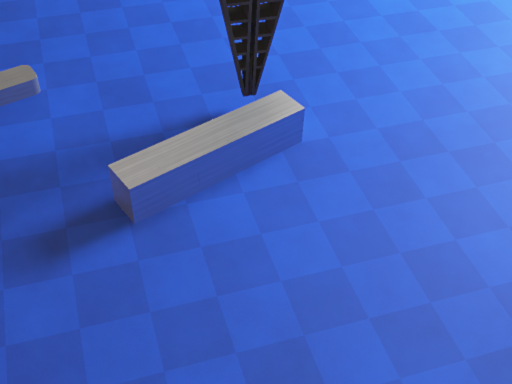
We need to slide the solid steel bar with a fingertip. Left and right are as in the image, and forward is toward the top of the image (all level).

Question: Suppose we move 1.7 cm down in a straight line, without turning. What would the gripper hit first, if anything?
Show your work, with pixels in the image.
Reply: Path of the gripper's tip: (248, 93) to (248, 112)
Height above the table: 1.1 cm to -0.6 cm
After 1.1 cm, a finger hits the table at (250, 108).
Answer: The table
